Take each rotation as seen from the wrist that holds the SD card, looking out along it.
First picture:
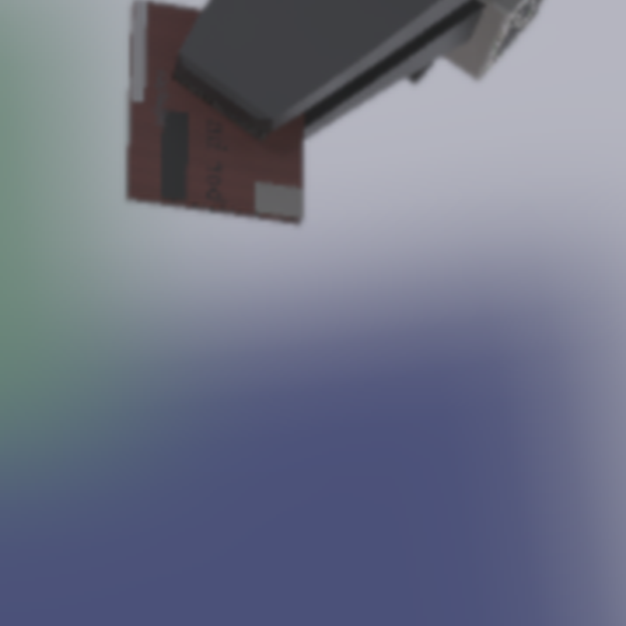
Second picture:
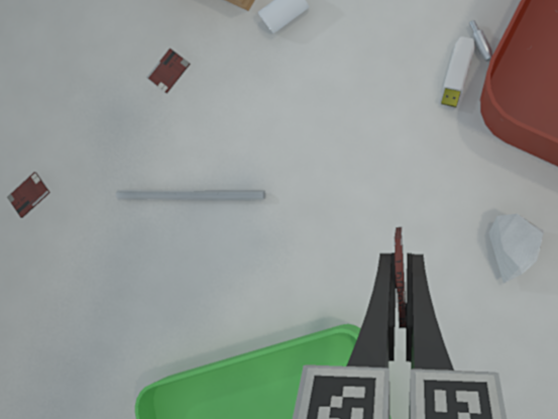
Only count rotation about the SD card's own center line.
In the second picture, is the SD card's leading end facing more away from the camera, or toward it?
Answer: away
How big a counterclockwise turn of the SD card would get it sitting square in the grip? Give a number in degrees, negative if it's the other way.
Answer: -4
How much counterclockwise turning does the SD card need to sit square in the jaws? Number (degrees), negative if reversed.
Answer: -4
